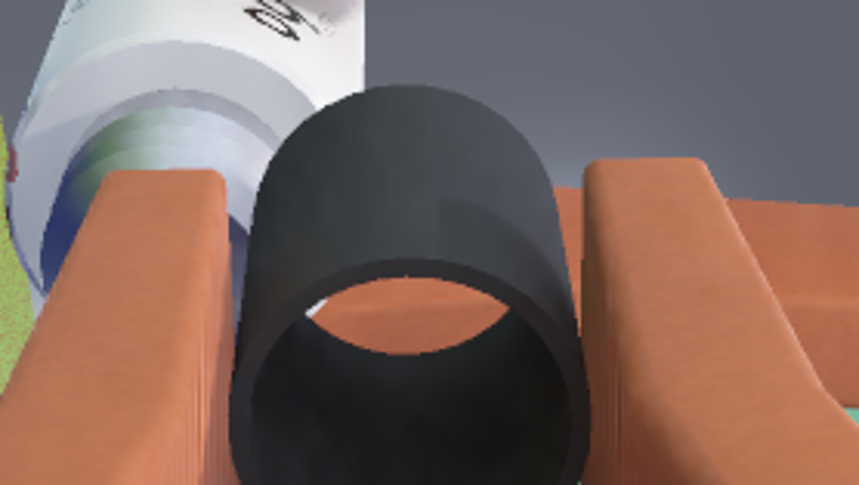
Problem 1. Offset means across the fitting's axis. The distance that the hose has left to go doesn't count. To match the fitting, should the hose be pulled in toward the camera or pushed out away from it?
Pushed out
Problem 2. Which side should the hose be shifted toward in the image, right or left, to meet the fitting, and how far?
Left, 14.9 mm
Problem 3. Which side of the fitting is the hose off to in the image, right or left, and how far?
Right, 14.9 mm
